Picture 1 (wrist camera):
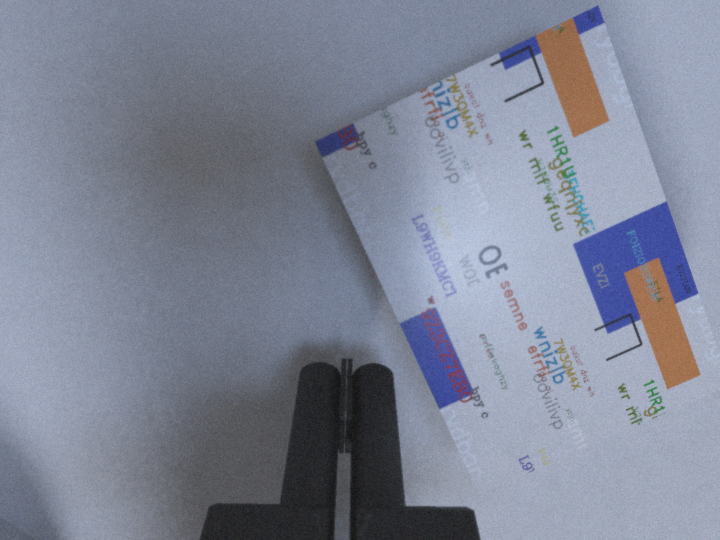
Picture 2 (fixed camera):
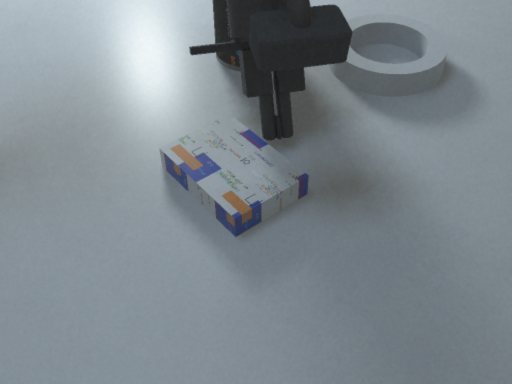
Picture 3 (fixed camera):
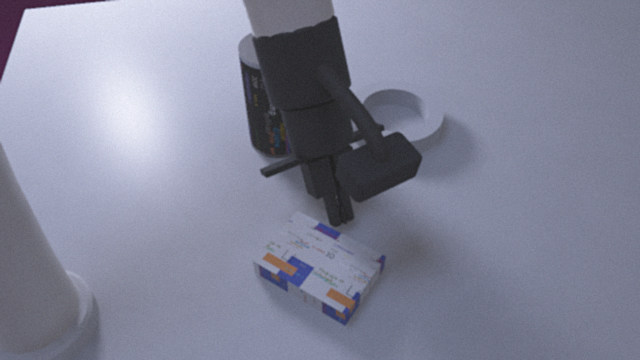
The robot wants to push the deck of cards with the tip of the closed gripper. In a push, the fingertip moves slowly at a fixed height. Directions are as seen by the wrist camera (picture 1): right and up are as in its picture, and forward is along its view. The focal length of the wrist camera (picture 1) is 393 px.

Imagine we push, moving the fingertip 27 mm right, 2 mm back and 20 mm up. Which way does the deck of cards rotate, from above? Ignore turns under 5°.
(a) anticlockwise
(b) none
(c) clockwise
b

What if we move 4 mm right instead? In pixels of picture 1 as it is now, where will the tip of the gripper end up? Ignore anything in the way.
(363, 377)
